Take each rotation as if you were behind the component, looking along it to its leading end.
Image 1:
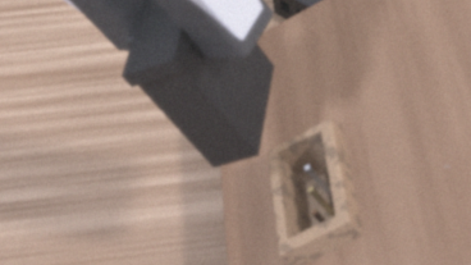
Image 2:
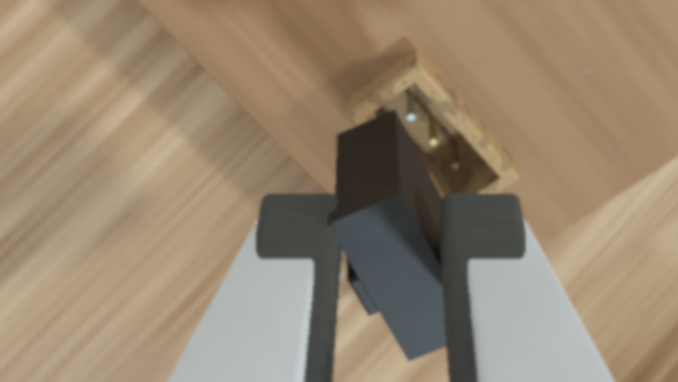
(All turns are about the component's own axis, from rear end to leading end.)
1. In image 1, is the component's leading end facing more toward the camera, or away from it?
away
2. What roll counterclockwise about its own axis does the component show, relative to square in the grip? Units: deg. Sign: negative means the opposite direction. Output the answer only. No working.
25
